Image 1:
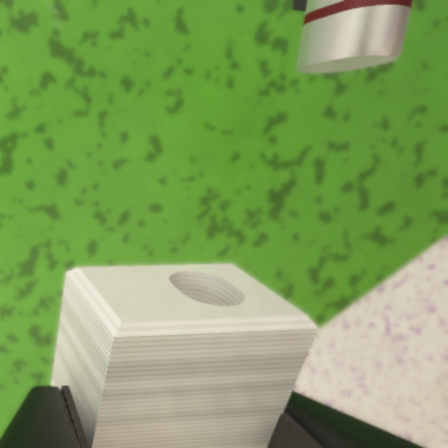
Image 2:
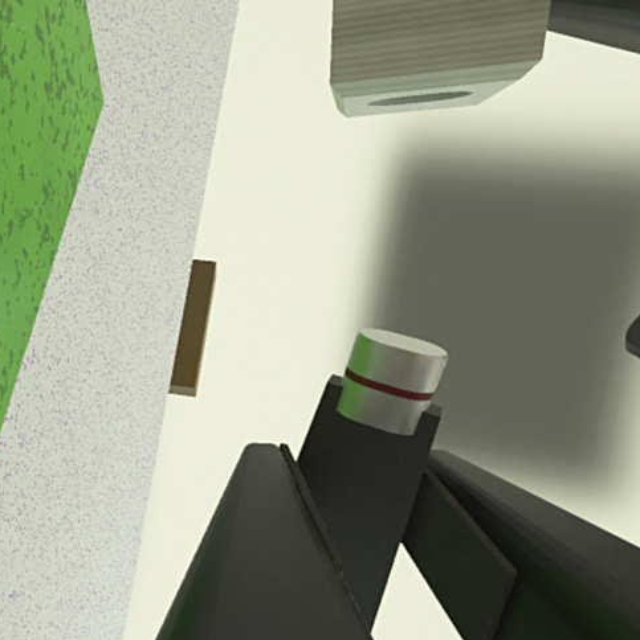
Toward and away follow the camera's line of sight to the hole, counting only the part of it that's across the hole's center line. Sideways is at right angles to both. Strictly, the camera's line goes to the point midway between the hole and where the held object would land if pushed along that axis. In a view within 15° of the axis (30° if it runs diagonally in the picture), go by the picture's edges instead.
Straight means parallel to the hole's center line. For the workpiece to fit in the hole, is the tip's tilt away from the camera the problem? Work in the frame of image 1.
No
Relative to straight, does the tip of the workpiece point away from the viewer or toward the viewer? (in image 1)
toward
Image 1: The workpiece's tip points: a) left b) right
b
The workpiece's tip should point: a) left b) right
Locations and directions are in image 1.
a
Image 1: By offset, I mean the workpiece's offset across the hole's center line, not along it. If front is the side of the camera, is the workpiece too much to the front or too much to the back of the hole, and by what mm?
Too much to the back, 5.6 mm.
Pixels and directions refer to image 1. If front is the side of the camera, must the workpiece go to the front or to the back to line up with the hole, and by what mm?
To the front, 5.6 mm.
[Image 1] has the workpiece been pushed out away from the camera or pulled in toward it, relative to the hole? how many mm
pushed out away from the camera, 5.6 mm
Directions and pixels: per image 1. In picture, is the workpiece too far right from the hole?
Yes
